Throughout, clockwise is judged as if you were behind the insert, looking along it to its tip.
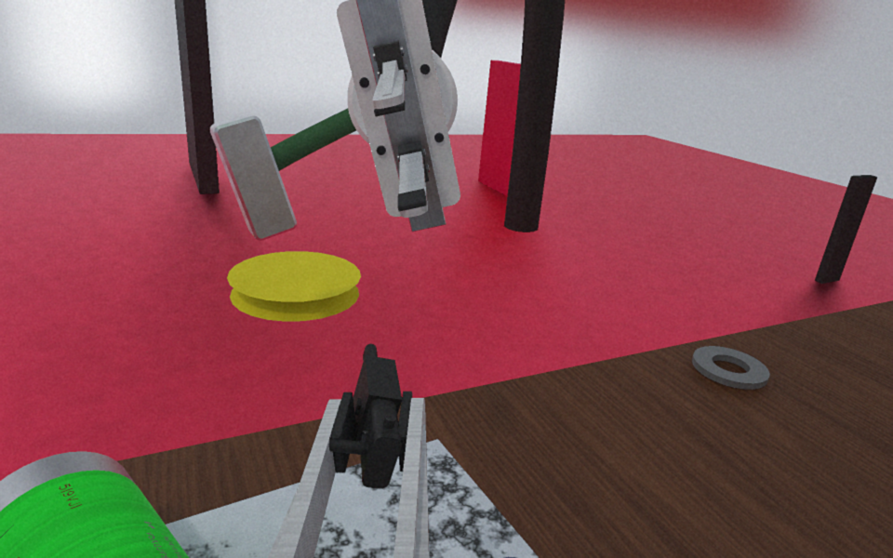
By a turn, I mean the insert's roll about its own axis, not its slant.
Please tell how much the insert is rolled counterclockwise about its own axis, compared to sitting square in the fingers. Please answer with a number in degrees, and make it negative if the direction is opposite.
-19
